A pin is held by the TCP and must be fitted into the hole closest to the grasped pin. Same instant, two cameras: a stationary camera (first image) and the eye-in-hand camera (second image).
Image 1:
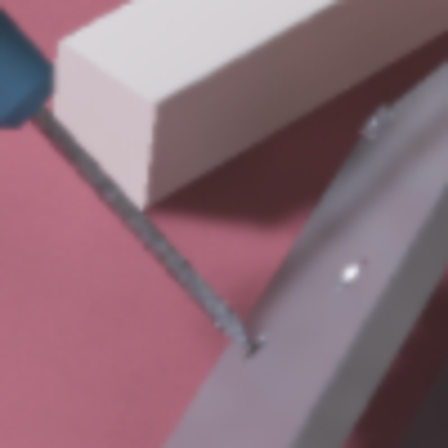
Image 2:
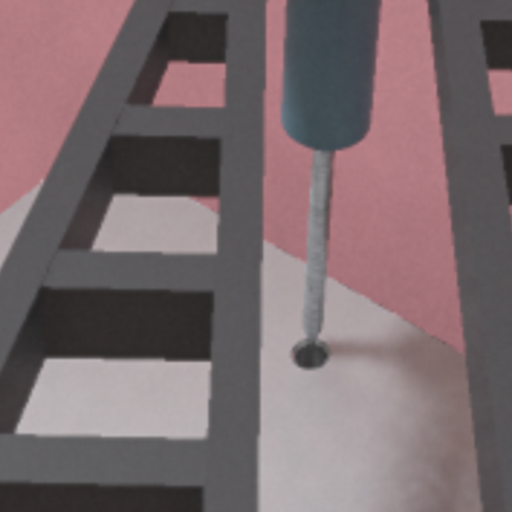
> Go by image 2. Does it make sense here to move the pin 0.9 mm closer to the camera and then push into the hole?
No. Tilt the pin's rear end 6 degrees left and 4 degrees farther from the camera, pivoting on its tip. Then make that move, and guide it straight in.
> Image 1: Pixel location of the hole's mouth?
(258, 344)
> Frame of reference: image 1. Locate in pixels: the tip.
(251, 348)
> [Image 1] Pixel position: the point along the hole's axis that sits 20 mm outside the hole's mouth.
(129, 219)
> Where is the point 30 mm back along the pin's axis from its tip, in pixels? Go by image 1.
(68, 147)
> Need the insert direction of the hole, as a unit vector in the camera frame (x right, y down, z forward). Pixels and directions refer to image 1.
[0.72, 0.65, 0.23]
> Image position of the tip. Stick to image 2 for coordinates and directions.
(311, 346)
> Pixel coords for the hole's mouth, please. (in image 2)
(310, 353)
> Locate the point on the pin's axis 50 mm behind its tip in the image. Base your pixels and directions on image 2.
(331, 27)
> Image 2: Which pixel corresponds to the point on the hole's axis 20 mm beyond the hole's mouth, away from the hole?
(300, 228)
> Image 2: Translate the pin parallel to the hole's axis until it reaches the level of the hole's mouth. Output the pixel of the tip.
(311, 347)
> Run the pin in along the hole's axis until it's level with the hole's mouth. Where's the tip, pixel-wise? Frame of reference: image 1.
(253, 349)
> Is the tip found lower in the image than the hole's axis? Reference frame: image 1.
yes
